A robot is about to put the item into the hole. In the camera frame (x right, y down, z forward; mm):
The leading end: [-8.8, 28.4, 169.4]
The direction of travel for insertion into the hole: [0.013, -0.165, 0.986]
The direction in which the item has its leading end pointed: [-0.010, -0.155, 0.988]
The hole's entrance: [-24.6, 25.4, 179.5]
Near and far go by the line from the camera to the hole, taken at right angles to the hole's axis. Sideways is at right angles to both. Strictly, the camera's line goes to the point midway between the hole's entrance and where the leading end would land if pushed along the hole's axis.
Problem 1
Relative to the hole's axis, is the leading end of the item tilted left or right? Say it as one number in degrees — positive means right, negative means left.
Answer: -1

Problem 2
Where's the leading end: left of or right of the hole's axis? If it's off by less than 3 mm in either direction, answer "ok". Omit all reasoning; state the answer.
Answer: right

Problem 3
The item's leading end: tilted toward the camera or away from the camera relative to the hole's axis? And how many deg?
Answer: away, 1°
